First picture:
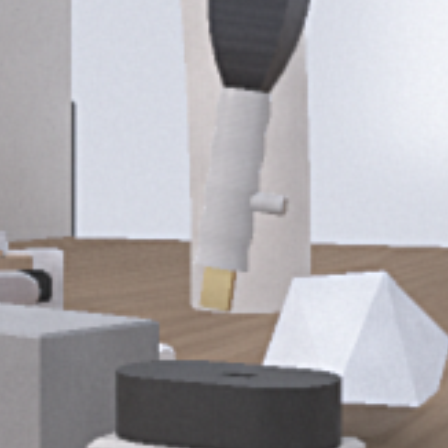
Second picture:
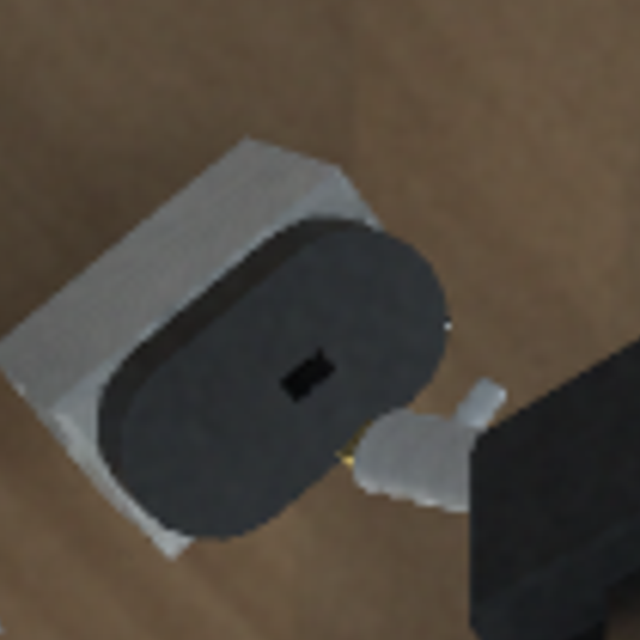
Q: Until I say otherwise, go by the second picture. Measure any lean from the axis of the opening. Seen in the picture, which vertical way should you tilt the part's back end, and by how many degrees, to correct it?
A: Down, 6°

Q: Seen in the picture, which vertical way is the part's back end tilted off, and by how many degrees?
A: Up, 6°

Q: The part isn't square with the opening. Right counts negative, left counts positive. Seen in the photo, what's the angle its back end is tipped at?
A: -5°

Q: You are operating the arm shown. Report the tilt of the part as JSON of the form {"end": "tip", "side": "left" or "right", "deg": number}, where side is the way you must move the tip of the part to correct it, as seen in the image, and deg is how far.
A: {"end": "tip", "side": "right", "deg": 5}

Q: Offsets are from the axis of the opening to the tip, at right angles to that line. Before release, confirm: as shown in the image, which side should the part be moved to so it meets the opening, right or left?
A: Left

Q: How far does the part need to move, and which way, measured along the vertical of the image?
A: 3.8 mm toward the top

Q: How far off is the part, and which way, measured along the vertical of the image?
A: 3.8 mm toward the bottom

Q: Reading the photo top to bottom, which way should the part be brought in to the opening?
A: Toward the top
